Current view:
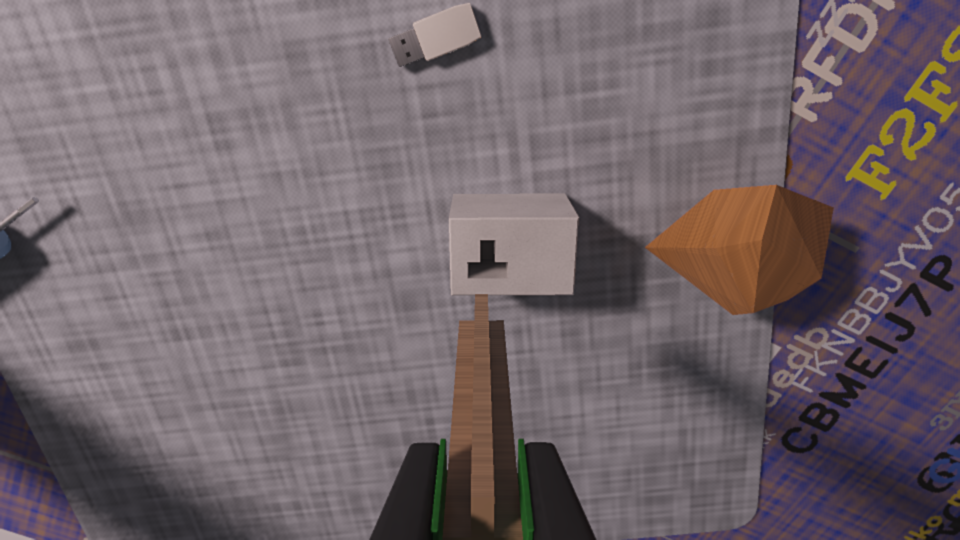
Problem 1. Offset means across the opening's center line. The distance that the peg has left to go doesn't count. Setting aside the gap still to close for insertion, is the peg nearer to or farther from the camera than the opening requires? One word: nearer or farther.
farther
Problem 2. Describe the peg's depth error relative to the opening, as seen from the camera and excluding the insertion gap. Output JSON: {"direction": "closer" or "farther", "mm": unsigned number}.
{"direction": "farther", "mm": 0.8}
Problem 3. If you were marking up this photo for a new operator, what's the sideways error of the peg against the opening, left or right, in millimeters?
Left, 2.7 mm
